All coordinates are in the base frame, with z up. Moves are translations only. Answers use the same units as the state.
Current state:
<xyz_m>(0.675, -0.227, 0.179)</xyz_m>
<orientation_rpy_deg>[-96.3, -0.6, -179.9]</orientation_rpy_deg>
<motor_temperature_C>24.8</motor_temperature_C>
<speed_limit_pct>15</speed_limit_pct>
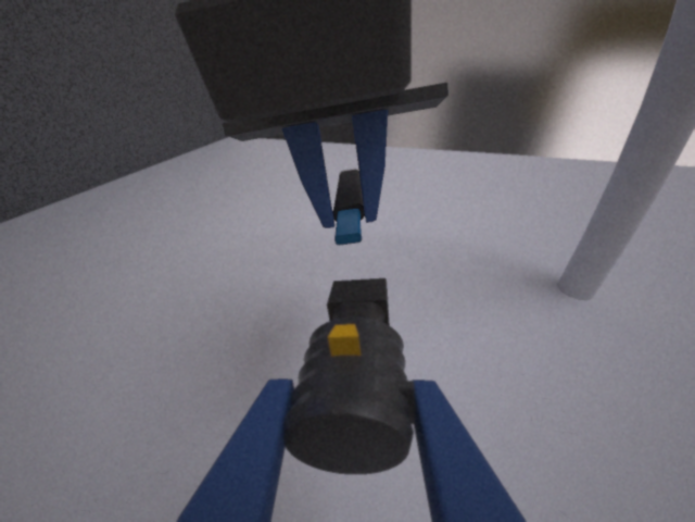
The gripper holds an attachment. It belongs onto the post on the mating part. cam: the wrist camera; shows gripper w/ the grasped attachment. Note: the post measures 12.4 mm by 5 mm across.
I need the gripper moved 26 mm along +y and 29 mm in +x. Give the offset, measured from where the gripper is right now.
(0.029, 0.026, 0.000)
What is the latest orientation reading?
[-96.3, -0.6, -179.9]
